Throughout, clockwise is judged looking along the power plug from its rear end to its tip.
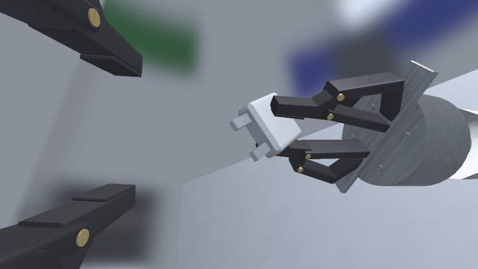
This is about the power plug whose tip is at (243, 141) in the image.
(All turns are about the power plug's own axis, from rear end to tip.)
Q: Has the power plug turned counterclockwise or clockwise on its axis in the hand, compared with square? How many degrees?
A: Counterclockwise, 30°

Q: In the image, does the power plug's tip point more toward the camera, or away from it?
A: Toward
